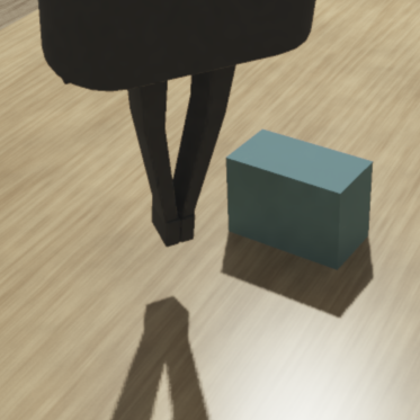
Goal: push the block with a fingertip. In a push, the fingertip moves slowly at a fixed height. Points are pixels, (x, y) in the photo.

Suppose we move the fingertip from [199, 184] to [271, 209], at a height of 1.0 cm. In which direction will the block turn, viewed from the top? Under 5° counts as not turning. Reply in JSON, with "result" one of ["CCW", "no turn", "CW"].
{"result": "no turn"}
